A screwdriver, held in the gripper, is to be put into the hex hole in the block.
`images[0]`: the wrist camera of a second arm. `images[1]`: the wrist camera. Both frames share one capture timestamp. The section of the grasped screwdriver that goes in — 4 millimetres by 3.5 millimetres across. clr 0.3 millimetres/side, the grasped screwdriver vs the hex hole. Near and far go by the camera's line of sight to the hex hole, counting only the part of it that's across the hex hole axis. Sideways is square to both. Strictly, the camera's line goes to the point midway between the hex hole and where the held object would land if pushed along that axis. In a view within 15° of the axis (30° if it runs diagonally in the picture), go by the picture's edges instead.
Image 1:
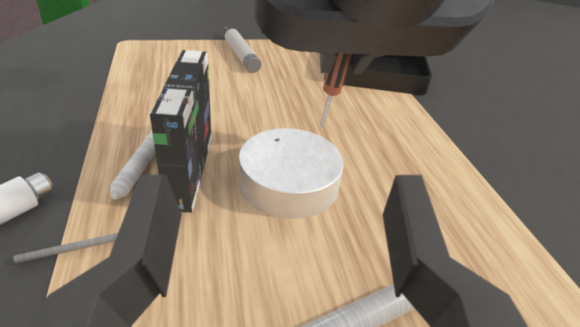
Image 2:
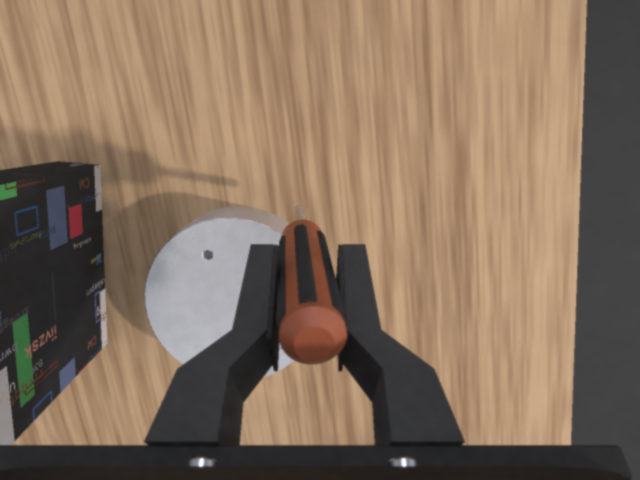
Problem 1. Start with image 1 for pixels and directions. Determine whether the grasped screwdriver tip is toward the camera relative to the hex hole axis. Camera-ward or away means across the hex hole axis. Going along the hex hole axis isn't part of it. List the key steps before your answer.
Image 1: tip at (322, 125), hex hole at (276, 139)
Image 2: tip at (298, 208), hex hole at (207, 255)
Let g be the gap along the axis, d the offset away from image 1's camera, and s the offset to the right in image 1
s ≈ 35.6 mm
In image 1 it looks 14.3 mm out along the axis: 0.82 g + 0.57 d - 0.04 s = 14.3
In image 2 it looks -37.9 mm out along the axis: 0.38 g - 0.8 d - 0.47 s = -37.9
Solving: g = 0.6 mm, d = 26.7 mm
Answer: no

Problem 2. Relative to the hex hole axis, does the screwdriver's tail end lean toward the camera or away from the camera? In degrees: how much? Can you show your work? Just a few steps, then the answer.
If it were straight, the screwdriver would be seen about 58° from end-on
It's seen about 53° from end-on
Its tail end leans 58 - 53 = 5° toward the camera, so its tip points away from the camera
Answer: toward, 5°

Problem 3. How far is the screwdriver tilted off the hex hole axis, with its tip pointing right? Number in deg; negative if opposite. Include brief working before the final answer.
Tip at (322, 125)
50 mm back along its center line: (336, 74)
If it were straight, that would be at (330, 70)
The difference has a component of 5.8 px right
At about 1.31 px/mm, that's 5.8 / 1.31 = 4.4 mm
Its tail end leans asin(4.4 / 50) = 5° that way, so its tip points left
Answer: -5

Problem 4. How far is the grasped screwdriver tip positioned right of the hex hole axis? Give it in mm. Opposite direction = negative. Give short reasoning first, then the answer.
Tip at (322, 125), hex hole at (276, 139)
Gap along the axis ≈ 0.3 mm
Pushed straight in, it lands at (322, 126)
Its miss has a component of 43.6 px right
Scale that way ≈ 1.23 px/mm
Offset = 43.6 / 1.23 = 35.4 mm
Answer: 35.4

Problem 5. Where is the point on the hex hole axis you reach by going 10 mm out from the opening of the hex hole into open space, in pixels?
(277, 128)

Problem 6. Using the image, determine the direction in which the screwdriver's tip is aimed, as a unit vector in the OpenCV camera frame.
[-0.16, 0.72, 0.68]

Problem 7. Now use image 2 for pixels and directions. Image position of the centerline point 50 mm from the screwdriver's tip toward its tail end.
(304, 256)

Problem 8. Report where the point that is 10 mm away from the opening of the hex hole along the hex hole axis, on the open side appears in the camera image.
(201, 262)

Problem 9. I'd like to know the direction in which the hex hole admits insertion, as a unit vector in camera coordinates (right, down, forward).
[0.00, -0.25, 0.97]

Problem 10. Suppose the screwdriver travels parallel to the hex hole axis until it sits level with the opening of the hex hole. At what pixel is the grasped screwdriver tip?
(298, 208)
